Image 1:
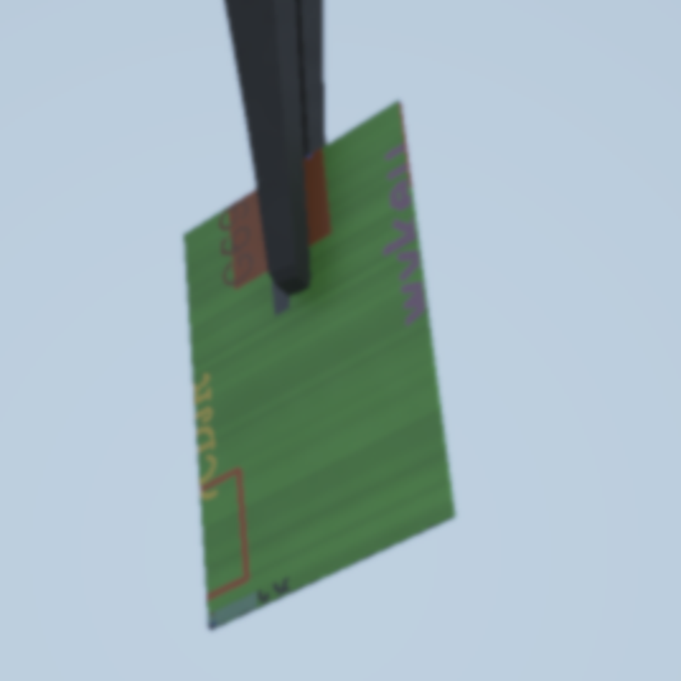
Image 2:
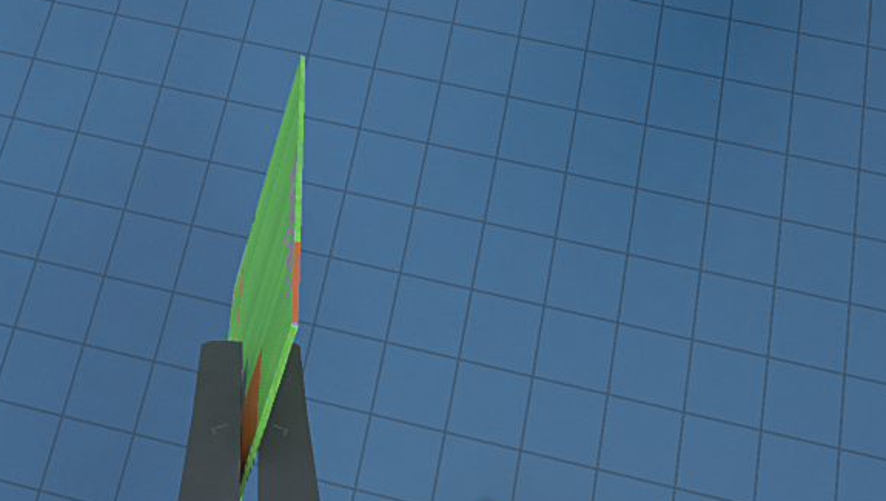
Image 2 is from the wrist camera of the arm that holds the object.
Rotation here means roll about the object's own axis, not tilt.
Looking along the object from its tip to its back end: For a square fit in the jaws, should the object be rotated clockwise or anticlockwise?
Clockwise
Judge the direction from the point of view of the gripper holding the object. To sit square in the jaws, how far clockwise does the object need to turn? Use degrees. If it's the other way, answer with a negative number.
-13
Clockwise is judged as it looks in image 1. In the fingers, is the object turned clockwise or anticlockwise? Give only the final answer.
Anticlockwise
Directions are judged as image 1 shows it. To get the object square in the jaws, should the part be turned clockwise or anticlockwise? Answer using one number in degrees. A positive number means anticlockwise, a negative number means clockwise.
-13
